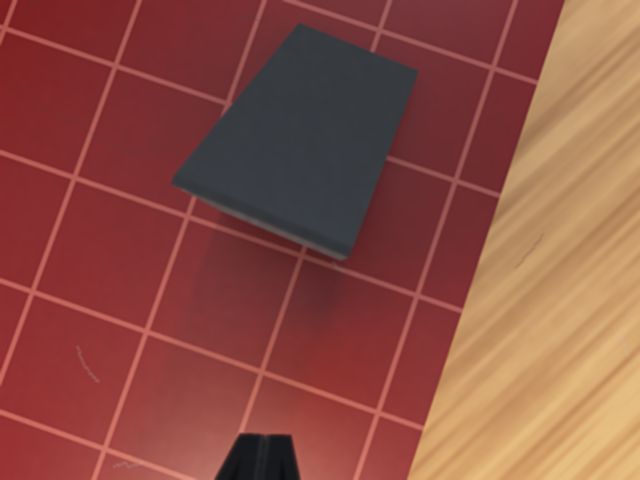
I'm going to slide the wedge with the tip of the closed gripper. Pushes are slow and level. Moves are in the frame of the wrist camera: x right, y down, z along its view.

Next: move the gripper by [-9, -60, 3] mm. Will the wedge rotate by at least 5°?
Yes.

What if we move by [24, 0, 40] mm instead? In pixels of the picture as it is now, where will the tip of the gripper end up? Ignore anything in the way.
[373, 402]

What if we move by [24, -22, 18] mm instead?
[382, 334]
